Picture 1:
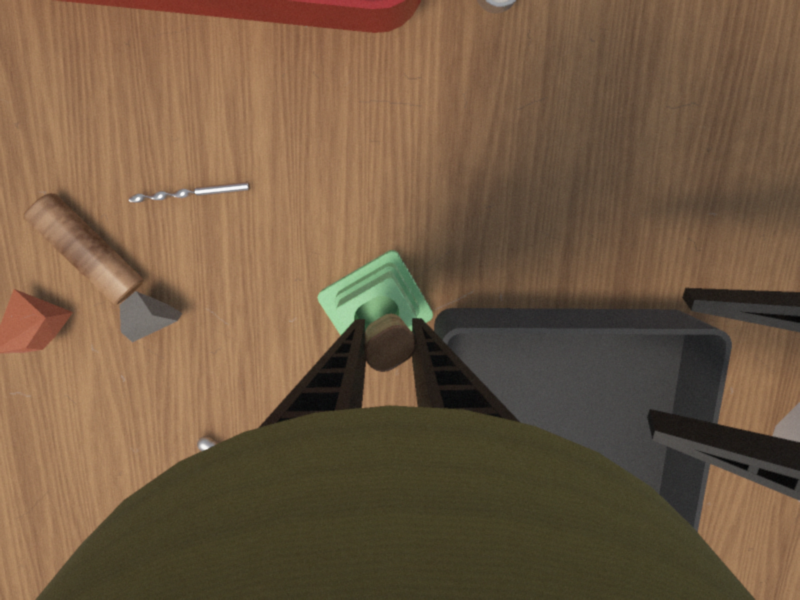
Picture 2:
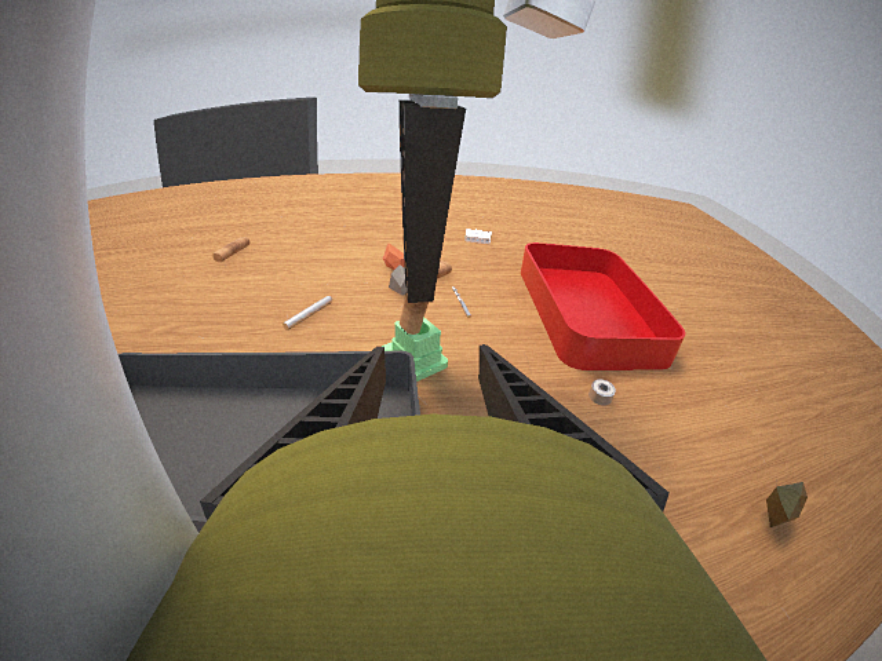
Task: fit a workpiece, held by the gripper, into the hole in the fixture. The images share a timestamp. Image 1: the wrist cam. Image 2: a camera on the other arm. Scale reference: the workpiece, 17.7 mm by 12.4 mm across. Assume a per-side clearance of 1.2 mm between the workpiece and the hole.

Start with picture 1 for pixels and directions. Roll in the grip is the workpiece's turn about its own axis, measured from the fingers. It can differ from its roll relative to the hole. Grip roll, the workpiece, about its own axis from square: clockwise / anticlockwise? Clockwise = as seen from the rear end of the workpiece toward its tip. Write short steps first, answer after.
Across its tip, its midline runs from [369, 341] to [400, 321]
Square in the fingers, that would run from [366, 331] to [403, 330]
So it's rolled about 31° anticlockwise
=> anticlockwise

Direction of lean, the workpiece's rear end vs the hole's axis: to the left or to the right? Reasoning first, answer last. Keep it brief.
Tip at [385, 331]
50 mm back along its center line: [390, 347]
If it were straight, that would be at [384, 377]
The difference has a component of 4.1 px to the right
At about 3.02 px/mm, that's 4.1 / 3.02 = 1.4 mm
Its rear end leans asin(1.4 / 50) = 2° that way, so its tip points to the left
=> right

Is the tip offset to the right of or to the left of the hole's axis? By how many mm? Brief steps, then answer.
Tip at [385, 331], hole at [376, 315]
Gap along the axis ≈ 1.8 mm
Pushed straight in, it lands at [385, 330]
Its miss has a component of 9.0 px to the right
Scale that way ≈ 2.33 px/mm
Offset = 9.0 / 2.33 = 3.9 mm
=> 3.9 mm right

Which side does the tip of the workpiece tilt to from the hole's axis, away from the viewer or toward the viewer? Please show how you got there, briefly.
If it were straight, the workpiece would be seen about 18° from end-on
It's seen about 6° from end-on
Its rear end leans 18 - 6 = 12° toward the viewer, so its tip points away from the viewer
=> away

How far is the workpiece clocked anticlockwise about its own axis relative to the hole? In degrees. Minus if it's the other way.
1

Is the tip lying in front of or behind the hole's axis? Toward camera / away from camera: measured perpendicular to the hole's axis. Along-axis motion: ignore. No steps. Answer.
behind

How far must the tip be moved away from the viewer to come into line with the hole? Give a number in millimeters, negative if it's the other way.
-6.2
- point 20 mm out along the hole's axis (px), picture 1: [375, 330]
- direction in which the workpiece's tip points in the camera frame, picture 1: [-0.06, -0.04, 1.00]
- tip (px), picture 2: [409, 327]
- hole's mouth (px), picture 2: [417, 326]
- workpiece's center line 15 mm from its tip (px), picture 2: [414, 310]
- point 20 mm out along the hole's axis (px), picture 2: [418, 303]
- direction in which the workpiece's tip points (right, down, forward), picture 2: [-0.27, 0.78, 0.56]
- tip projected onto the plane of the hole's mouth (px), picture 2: [409, 329]
